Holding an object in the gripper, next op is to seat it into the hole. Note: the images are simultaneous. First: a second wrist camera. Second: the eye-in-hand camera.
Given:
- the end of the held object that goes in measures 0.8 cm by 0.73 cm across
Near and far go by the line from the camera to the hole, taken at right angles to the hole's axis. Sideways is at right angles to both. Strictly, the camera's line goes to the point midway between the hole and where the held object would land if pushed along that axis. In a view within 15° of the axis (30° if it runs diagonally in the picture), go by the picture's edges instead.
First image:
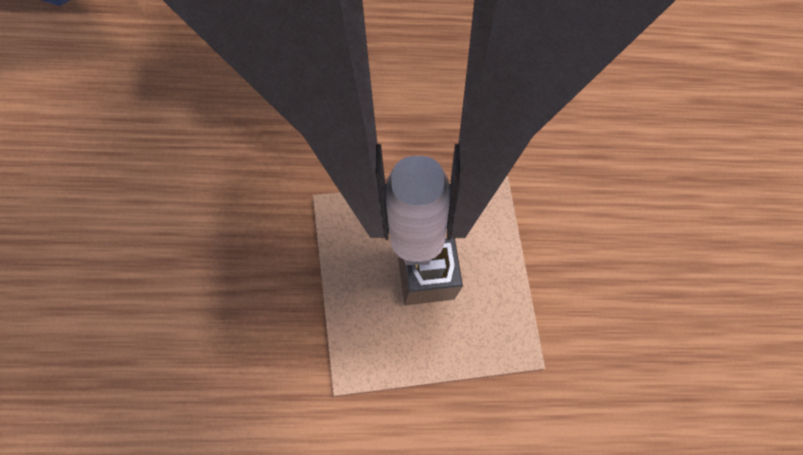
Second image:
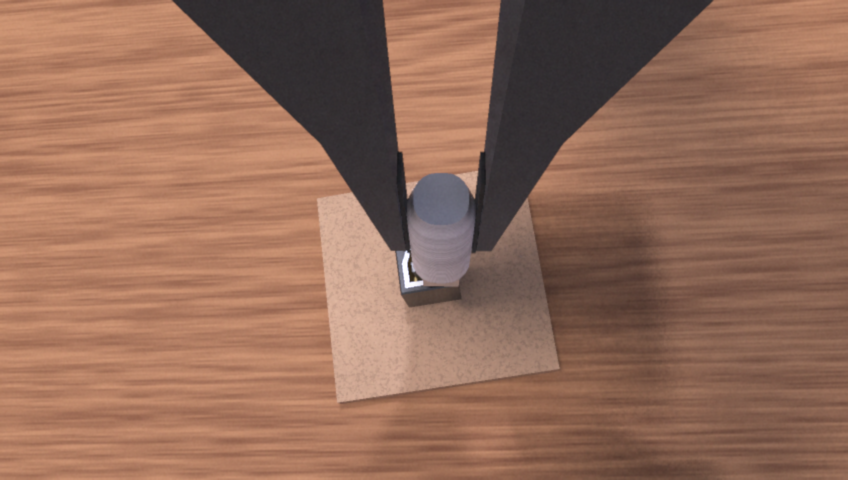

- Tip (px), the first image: (417, 250)
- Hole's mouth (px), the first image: (432, 264)
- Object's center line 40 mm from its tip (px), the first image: (417, 191)
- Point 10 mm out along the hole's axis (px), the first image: (437, 252)
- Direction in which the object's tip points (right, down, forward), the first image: [0.02, 0.31, 0.95]
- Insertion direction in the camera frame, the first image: [-0.08, 0.32, 0.94]
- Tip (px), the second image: (440, 270)
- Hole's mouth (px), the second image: (425, 264)
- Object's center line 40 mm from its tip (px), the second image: (441, 210)
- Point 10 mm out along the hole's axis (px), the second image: (419, 252)
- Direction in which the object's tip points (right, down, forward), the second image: [0.02, 0.31, 0.95]
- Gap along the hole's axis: 2.8 mm
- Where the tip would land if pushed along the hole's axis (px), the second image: (442, 274)
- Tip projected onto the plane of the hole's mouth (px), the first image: (416, 253)

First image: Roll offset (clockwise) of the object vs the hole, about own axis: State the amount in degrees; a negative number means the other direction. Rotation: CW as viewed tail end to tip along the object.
8.2

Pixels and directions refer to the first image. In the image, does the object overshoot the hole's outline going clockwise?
Yes.

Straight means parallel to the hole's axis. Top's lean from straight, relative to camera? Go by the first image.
2.9° toward the camera.

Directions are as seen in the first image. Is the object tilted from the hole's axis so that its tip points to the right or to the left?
Right

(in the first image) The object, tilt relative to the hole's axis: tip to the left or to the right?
Right

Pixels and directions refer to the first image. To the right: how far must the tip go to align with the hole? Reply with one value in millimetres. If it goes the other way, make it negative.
4.6

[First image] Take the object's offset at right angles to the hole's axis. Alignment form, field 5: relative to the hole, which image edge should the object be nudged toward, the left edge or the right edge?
Right edge

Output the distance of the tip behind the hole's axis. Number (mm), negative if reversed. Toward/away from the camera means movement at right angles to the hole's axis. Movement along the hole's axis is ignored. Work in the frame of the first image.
0.9
